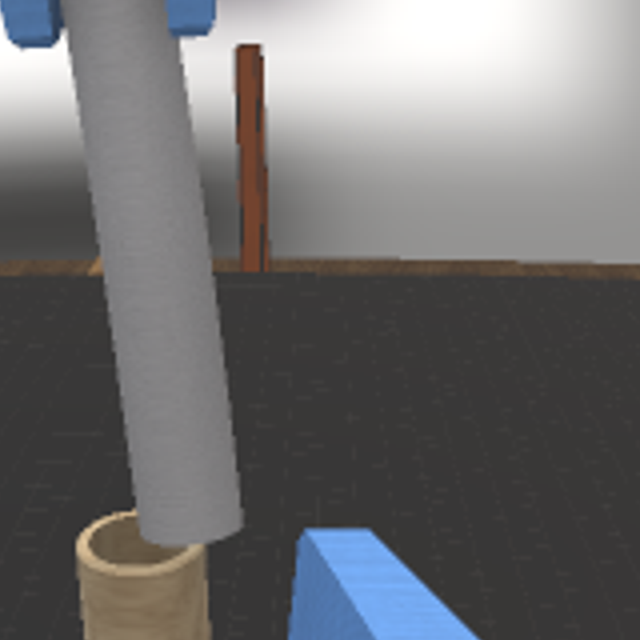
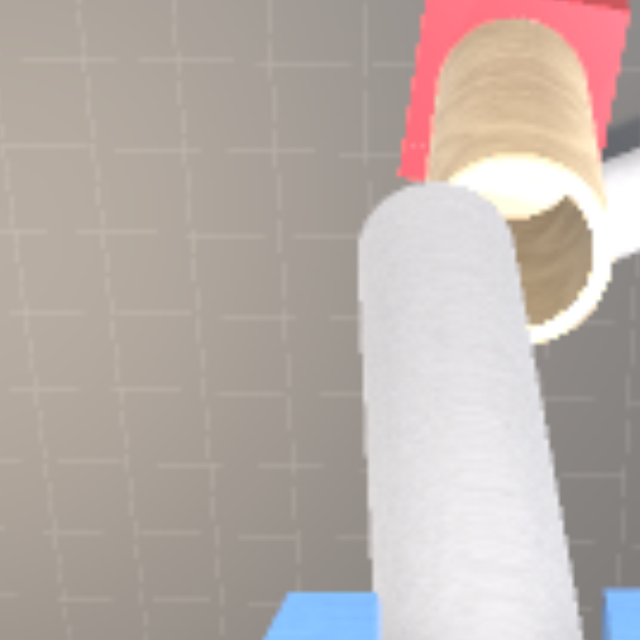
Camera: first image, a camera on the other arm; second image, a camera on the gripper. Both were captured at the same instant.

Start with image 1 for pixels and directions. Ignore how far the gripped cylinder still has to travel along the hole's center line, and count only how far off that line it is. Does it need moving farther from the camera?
Yes.
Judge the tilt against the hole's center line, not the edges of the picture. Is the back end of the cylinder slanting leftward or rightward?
It slants leftward.
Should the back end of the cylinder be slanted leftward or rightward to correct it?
It should be slanted rightward.
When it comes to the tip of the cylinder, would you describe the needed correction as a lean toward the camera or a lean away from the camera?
Away
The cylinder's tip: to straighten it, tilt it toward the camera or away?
Away, by 10.5°.
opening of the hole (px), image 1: (140, 539)
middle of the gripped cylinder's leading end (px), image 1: (191, 527)
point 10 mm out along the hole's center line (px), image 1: (134, 471)
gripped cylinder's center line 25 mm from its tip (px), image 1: (166, 337)
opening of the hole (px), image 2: (515, 253)
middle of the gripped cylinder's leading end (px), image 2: (436, 254)
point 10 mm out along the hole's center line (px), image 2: (516, 288)
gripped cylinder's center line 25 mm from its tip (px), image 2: (452, 404)
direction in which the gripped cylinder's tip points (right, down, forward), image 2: [-0.07, -0.61, 0.79]
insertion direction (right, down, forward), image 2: [0.00, -0.46, 0.89]
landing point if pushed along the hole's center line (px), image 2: (436, 248)
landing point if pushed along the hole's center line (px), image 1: (192, 540)
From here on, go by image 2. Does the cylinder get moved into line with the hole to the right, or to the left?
right
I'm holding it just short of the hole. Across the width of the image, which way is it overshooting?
To the left.
